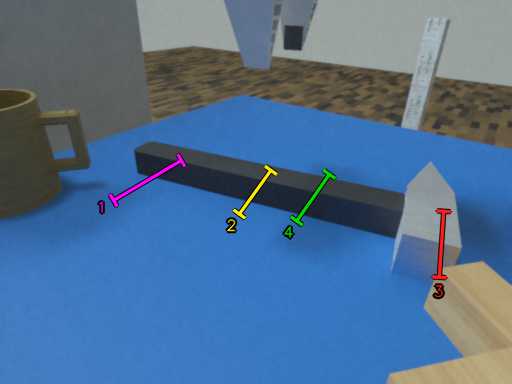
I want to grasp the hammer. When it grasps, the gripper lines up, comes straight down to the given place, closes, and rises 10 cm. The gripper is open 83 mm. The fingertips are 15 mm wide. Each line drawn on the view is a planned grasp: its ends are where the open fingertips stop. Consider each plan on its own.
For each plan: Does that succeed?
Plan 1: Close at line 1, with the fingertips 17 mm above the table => No.
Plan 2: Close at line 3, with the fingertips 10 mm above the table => No.
